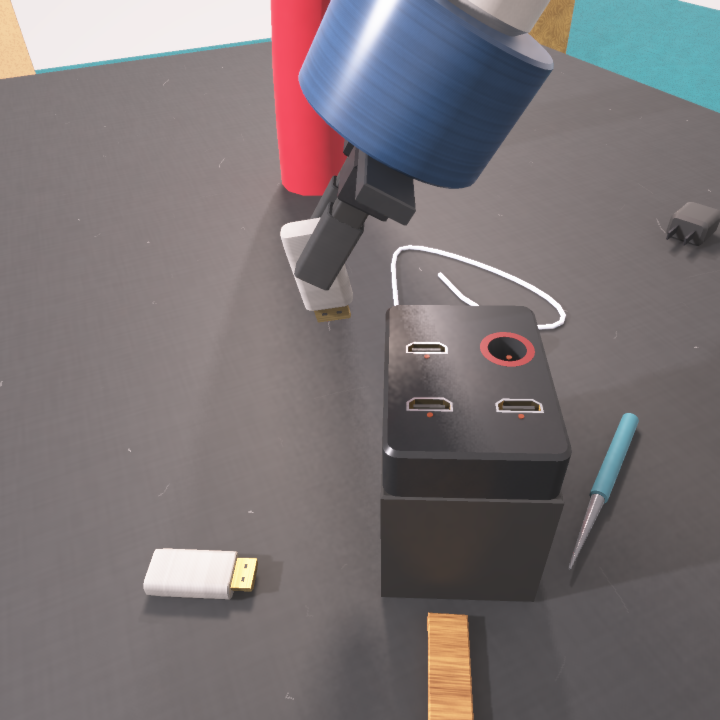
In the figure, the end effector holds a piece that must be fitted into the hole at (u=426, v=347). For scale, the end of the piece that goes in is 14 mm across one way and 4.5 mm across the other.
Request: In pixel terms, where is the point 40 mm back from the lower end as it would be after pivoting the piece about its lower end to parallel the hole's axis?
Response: (329, 231)

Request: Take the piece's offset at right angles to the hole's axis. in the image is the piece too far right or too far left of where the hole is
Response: too far left

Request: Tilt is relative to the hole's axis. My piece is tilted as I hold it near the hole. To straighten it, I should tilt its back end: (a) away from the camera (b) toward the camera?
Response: a

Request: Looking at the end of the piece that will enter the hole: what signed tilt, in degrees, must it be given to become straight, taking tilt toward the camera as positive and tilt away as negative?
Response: 6°

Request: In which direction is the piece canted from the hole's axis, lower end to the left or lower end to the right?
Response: Right

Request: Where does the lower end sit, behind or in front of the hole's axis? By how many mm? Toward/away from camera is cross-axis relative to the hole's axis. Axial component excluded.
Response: Behind, 19 mm

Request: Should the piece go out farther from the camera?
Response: No

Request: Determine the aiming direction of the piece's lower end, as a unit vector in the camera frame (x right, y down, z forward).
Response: [0.20, 0.68, 0.71]

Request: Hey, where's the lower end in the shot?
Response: (334, 317)

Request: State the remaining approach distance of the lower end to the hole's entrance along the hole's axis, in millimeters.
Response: 2 mm

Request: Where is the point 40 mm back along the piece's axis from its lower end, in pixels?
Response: (309, 239)
